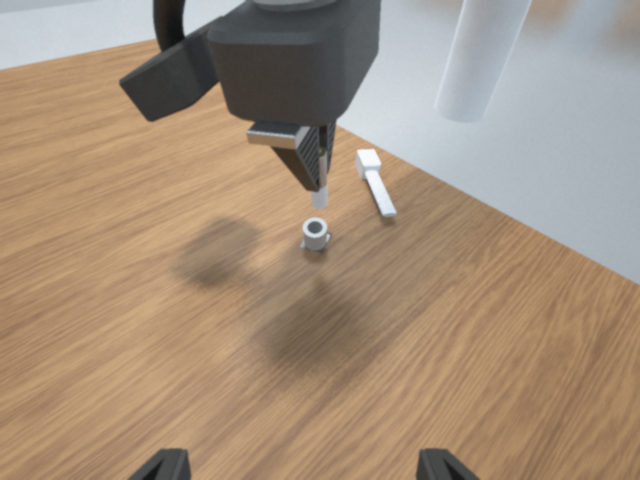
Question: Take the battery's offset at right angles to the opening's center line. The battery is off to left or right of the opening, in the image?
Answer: Right

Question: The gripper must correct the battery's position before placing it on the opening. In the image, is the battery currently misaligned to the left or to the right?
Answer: To the right

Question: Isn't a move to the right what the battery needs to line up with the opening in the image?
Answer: No
